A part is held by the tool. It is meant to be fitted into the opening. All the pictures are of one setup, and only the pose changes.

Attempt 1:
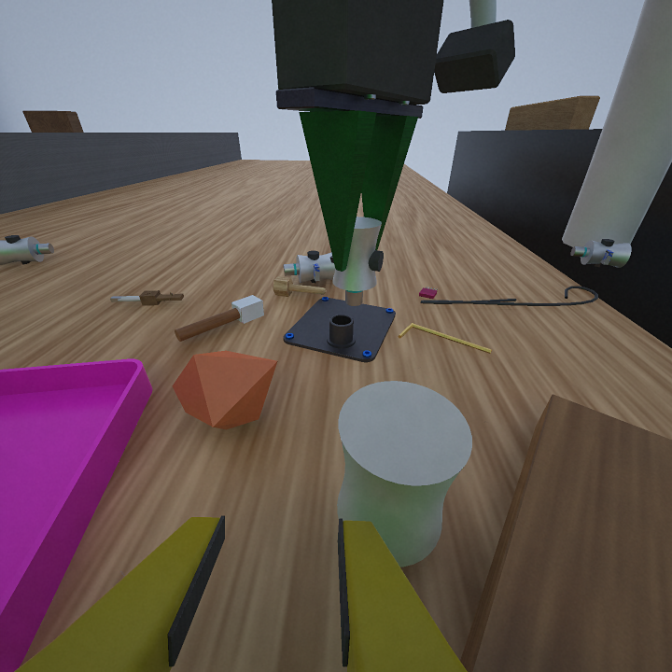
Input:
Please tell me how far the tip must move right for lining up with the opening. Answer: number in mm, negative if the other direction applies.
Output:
-8.0
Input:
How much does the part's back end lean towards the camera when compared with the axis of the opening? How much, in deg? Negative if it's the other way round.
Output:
0
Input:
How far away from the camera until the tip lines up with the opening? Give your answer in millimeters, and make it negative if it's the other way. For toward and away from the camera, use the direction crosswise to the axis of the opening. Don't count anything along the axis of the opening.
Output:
5.0
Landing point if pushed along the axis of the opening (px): [352, 323]

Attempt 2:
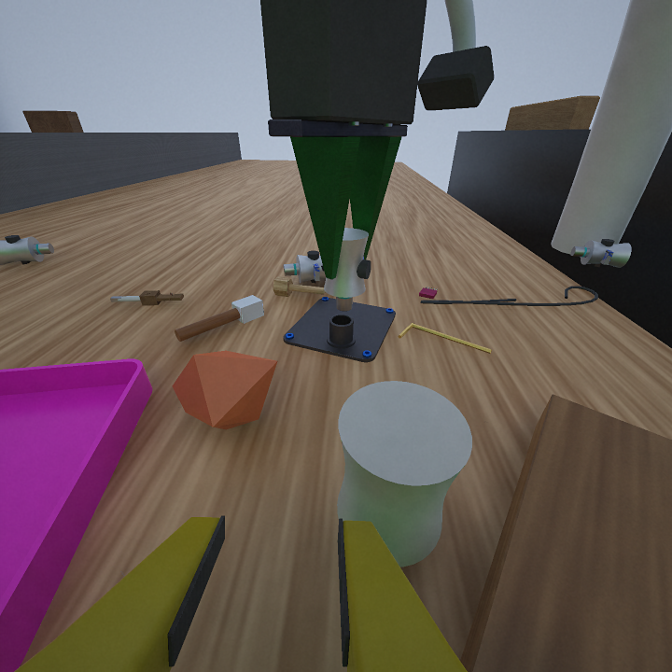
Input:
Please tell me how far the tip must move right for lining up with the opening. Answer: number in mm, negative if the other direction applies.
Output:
-1.7
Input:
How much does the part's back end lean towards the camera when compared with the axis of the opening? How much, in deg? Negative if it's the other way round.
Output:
0
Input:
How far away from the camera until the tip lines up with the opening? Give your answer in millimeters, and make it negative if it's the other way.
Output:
-4.8
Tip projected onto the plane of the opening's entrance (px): [344, 316]

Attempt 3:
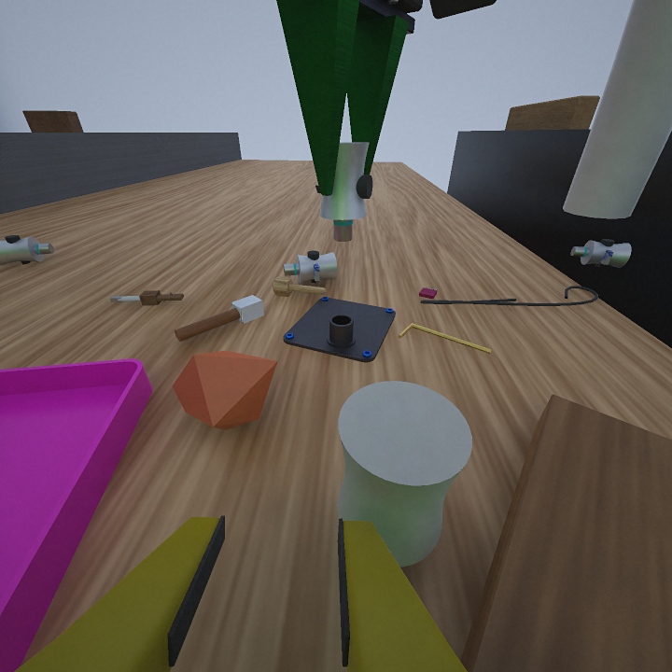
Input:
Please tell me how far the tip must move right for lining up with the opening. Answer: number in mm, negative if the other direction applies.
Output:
-0.1
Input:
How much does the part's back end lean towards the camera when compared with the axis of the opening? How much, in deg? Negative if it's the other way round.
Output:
0
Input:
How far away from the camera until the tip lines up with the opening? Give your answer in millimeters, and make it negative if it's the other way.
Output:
-4.4
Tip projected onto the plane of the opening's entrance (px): [341, 316]

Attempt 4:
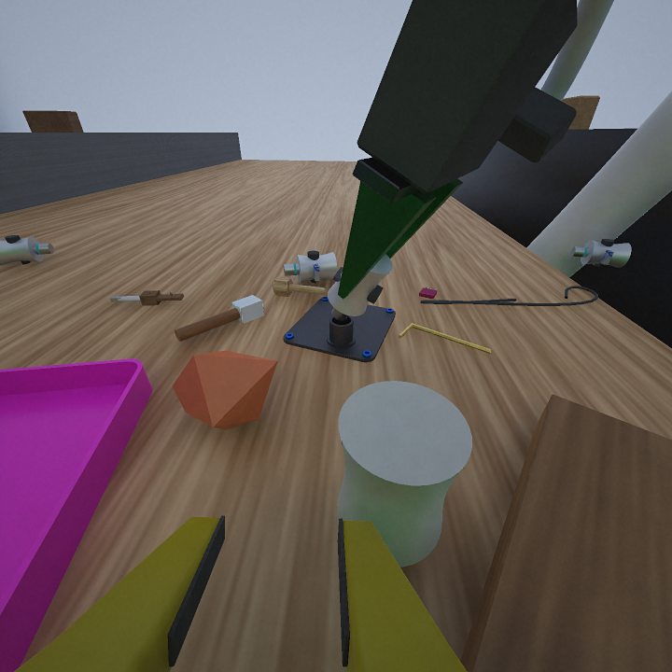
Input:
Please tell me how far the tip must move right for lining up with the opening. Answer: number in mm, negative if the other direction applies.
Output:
1.7
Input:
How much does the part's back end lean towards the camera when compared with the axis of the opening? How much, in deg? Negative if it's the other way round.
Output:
16
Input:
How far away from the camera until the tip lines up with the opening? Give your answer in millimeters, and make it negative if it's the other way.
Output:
-1.1
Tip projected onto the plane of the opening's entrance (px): [339, 319]
